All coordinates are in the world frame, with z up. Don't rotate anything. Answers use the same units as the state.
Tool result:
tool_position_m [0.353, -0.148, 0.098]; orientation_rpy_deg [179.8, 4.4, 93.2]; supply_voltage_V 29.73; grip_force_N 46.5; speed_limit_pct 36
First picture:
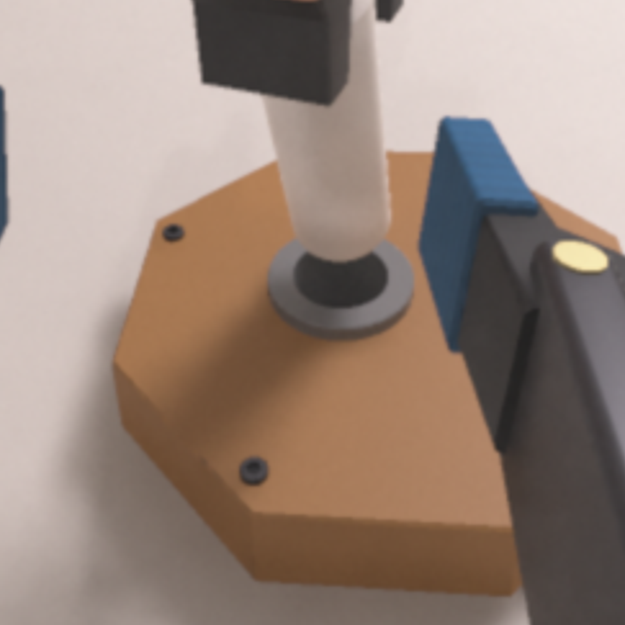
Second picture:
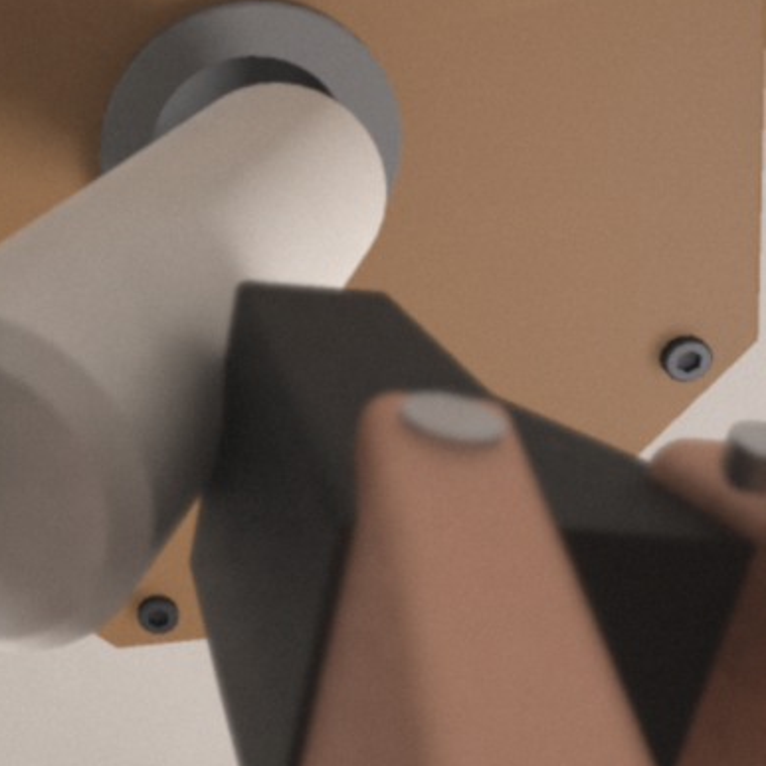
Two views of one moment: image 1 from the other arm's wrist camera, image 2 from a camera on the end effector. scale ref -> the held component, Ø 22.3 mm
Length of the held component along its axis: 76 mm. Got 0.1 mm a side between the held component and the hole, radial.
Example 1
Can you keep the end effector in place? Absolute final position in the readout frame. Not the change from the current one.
[0.353, -0.148, 0.098]
